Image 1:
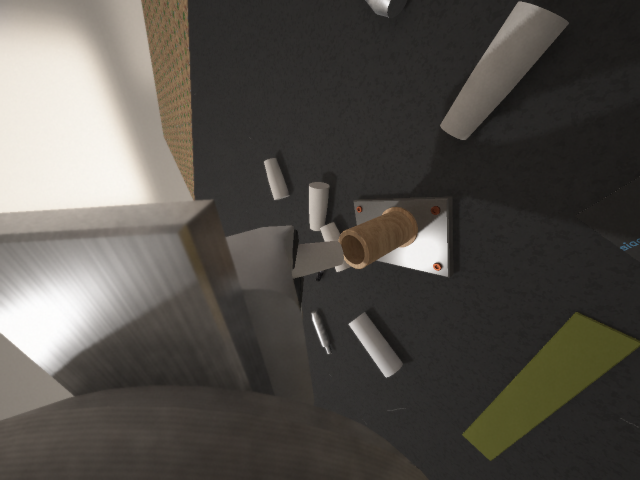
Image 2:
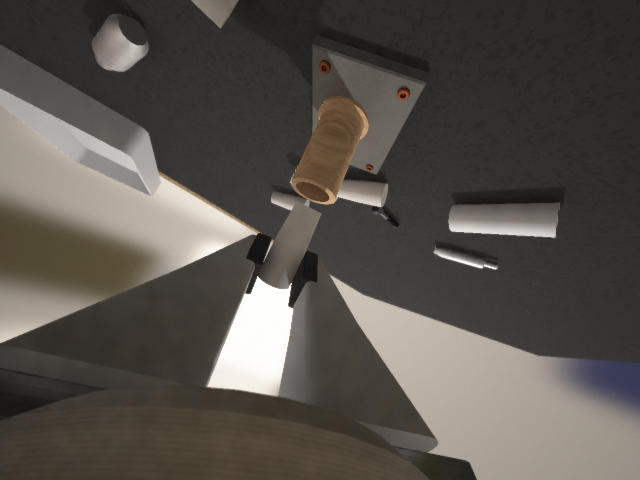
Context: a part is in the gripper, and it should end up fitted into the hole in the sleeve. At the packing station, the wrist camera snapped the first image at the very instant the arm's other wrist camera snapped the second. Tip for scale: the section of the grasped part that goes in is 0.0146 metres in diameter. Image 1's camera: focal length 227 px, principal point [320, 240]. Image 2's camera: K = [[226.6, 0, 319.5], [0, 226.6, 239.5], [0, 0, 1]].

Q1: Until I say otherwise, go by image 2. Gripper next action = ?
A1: Tilt the part's tail end 3° right and 20° towards the camera, pivoting on its tip. Move the part 1.1 mm left and 4.5 mm towards the camera. Then guide it straight in.
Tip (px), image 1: [338, 252]
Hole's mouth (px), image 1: [352, 249]
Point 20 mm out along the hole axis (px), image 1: [320, 265]
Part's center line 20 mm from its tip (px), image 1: [298, 260]
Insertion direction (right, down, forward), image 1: [0.76, -0.31, 0.56]
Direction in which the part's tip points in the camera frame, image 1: [0.94, -0.16, 0.31]
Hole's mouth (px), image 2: [312, 192]
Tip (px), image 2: [309, 207]
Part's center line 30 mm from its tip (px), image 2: [279, 268]
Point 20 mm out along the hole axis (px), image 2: [294, 235]
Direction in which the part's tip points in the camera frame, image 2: [0.45, -0.89, -0.11]
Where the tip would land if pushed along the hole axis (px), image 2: [313, 197]
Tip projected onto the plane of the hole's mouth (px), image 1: [345, 249]
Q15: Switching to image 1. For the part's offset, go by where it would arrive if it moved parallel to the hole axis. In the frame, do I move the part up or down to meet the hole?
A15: down
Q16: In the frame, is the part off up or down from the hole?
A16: up
